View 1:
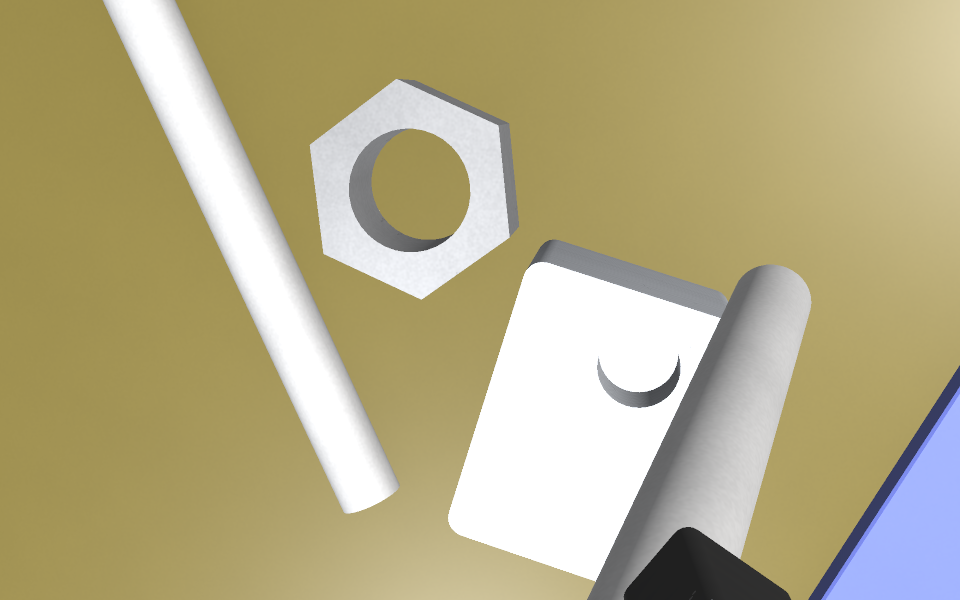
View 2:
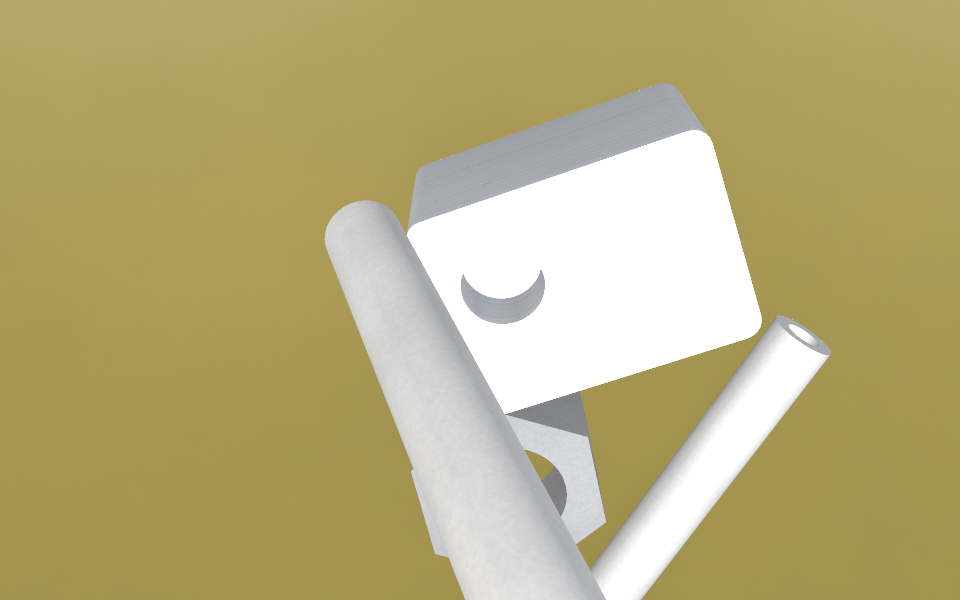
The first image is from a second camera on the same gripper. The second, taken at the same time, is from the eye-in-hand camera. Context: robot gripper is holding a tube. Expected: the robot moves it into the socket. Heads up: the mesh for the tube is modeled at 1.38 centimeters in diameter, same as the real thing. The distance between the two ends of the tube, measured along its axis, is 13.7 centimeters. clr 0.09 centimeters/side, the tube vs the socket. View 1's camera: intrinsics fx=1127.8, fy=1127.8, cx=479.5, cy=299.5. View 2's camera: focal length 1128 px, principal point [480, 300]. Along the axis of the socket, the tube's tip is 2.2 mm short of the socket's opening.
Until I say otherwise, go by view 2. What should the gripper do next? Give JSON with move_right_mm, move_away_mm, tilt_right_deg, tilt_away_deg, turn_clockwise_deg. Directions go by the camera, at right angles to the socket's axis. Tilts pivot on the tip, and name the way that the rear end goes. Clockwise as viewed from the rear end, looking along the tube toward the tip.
{"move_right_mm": 26.0, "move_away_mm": 8.3, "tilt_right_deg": -17, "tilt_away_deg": -3, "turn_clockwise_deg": 0}
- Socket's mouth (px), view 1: [638, 367]
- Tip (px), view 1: [771, 300]
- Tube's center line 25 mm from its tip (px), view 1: [752, 352]
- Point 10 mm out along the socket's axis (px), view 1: [639, 380]
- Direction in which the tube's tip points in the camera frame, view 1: [0.35, -0.34, 0.87]
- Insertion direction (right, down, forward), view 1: [0.13, -0.18, 0.98]
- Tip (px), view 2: [363, 236]
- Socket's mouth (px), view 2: [502, 286]
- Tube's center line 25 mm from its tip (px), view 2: [394, 301]
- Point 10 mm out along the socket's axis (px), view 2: [504, 308]
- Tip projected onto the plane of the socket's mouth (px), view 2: [364, 231]
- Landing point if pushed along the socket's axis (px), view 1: [770, 298]

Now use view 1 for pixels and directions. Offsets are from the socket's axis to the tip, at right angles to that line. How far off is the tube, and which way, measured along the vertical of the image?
14 mm toward the top

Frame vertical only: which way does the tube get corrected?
Toward the bottom
